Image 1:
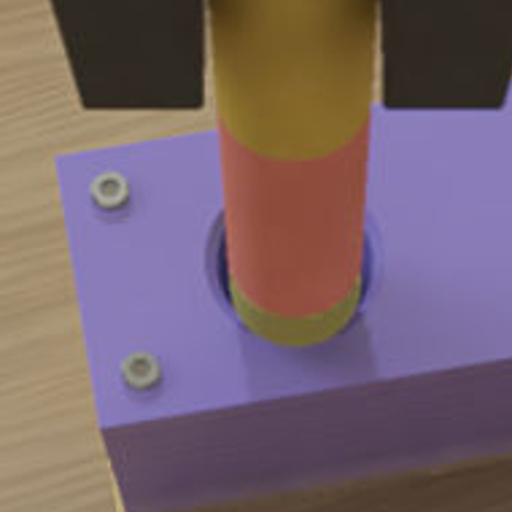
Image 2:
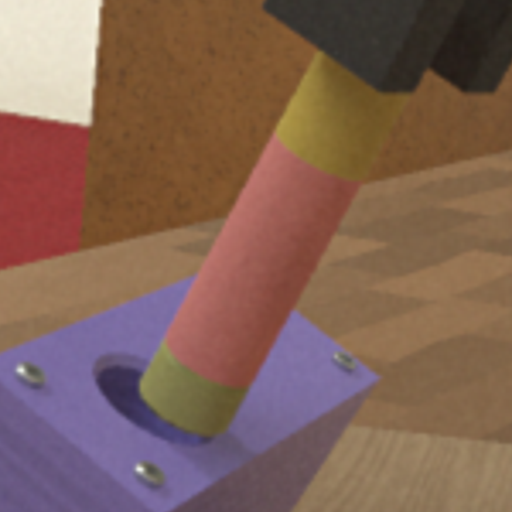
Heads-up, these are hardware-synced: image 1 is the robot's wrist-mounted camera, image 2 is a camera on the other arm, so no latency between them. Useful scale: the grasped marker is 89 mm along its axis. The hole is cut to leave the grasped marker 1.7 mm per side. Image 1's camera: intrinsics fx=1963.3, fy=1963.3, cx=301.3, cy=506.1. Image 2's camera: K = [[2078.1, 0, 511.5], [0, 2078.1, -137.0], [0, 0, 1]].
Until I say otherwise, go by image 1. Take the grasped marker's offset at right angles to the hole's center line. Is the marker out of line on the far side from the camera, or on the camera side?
On the camera side, 4.4 mm.

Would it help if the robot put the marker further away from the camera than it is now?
Yes

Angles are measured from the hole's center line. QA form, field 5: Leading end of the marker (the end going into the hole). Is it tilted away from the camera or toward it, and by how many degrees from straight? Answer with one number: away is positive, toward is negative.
-4°

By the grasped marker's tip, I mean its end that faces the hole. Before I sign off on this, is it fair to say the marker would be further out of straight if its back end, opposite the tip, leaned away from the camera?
Yes

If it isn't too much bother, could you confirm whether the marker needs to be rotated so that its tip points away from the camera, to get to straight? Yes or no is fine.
Yes
